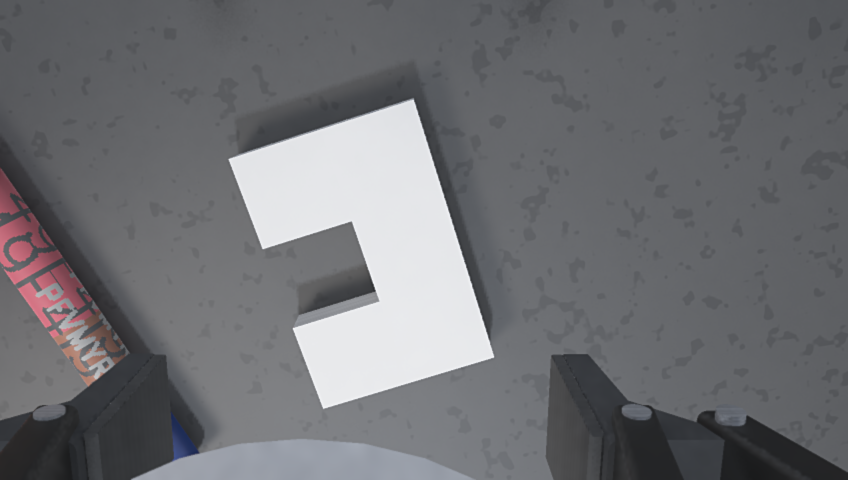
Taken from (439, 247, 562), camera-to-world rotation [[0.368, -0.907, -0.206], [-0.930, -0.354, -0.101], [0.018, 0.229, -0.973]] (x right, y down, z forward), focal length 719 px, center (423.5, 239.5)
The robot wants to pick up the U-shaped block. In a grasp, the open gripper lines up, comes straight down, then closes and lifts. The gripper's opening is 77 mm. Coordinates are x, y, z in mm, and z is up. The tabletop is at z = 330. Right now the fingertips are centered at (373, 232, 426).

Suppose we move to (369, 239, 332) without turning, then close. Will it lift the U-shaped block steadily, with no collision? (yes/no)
no

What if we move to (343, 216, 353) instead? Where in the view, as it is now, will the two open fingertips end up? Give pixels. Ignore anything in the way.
(267, 400) and (512, 400)

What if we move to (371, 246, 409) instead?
(133, 361) and (475, 361)
